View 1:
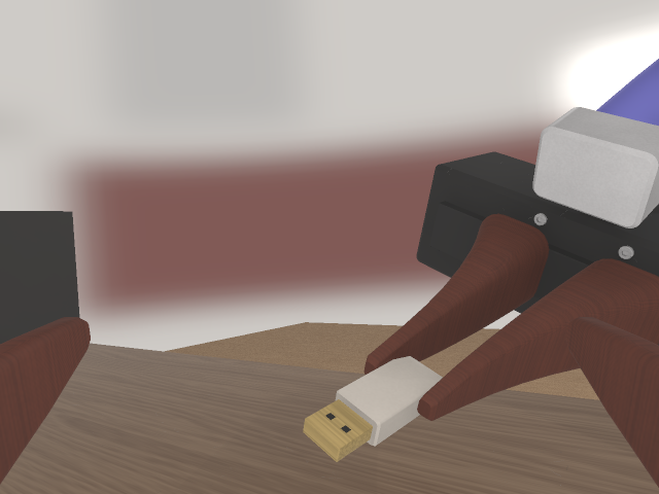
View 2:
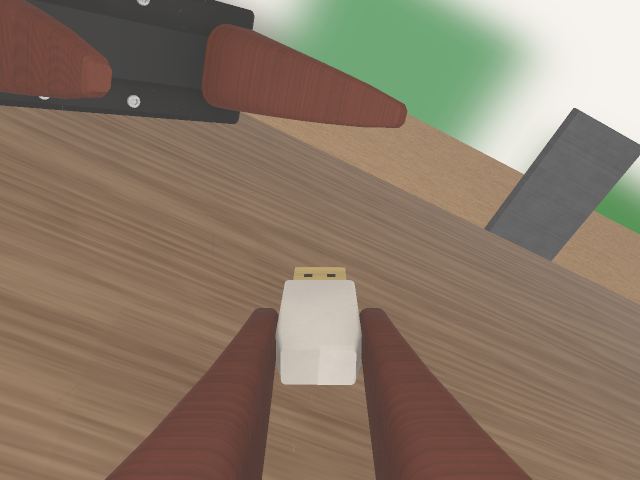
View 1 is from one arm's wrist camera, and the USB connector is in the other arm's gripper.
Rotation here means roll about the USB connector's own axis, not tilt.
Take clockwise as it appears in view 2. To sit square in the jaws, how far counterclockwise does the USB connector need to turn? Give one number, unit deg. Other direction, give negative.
0
